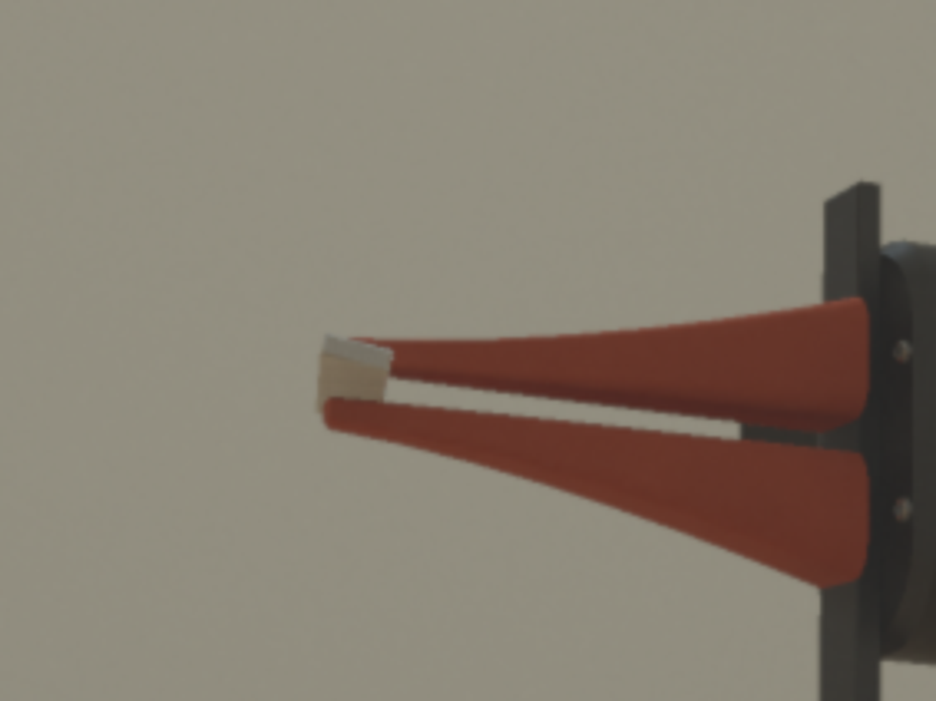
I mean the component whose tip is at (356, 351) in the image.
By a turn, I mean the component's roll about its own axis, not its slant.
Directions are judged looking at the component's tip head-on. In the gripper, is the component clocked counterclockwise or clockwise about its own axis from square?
Clockwise
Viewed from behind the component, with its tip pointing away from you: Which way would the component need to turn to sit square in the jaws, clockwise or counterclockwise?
Clockwise
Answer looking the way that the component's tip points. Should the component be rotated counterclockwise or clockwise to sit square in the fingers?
Clockwise
